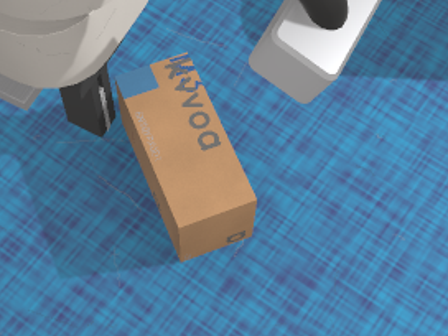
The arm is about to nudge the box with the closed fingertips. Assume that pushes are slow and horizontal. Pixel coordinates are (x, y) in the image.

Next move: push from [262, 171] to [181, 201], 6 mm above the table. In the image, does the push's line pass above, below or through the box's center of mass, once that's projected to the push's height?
Below it

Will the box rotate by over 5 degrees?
Yes.
